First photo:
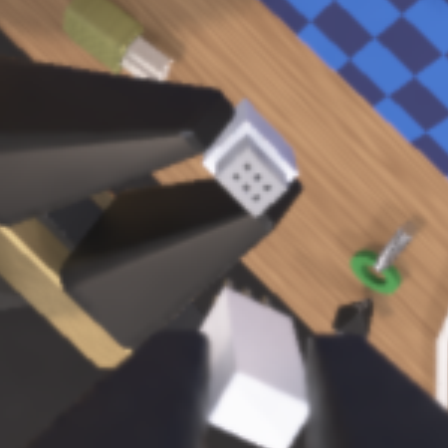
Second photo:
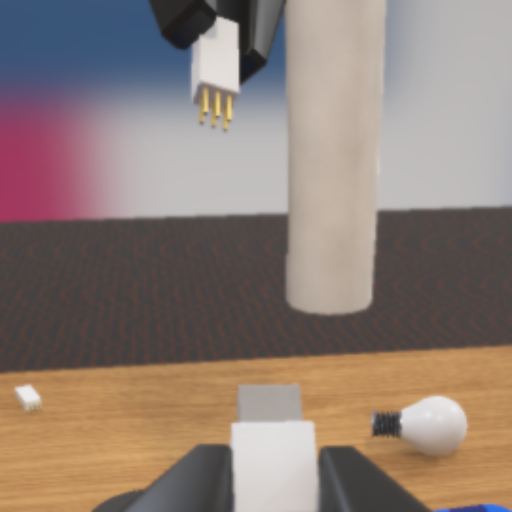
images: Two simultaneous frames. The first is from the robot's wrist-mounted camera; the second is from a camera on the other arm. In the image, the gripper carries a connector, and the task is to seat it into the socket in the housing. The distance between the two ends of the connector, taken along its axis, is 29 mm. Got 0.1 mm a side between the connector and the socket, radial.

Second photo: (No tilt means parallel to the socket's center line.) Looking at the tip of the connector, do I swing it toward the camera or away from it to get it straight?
Away
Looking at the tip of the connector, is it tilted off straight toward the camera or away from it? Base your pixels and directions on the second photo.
Toward
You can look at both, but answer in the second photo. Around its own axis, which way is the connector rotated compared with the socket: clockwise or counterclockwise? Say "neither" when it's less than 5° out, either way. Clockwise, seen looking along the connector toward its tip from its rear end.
Counterclockwise
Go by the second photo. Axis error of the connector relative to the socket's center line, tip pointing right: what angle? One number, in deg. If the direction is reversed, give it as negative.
-1
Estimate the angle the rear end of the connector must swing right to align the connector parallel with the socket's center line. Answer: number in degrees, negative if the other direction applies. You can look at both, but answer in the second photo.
-1
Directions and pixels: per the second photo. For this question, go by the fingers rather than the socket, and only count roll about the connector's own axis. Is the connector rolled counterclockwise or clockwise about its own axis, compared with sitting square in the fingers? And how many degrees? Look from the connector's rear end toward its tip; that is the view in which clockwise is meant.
Clockwise, 27°
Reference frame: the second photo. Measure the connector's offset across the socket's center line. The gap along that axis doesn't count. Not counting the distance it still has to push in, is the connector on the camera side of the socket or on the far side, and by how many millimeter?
On the far side, 1.6 mm.
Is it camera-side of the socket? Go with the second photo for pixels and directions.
No.
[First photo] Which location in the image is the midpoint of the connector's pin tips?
[241, 300]
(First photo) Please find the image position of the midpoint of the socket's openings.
[251, 182]
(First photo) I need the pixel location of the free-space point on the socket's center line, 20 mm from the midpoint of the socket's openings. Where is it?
[255, 222]
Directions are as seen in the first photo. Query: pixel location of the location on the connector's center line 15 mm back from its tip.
[250, 354]
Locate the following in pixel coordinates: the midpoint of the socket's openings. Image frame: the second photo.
[267, 394]
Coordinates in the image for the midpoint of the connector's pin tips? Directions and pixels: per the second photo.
[215, 121]
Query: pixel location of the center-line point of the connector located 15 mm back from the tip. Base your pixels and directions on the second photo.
[215, 71]
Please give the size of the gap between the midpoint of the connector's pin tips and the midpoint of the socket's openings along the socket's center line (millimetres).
65.0 mm
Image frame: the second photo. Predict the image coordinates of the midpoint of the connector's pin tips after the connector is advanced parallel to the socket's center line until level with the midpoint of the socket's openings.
[226, 401]
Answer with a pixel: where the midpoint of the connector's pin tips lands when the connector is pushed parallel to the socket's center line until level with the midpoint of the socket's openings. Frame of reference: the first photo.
[232, 145]
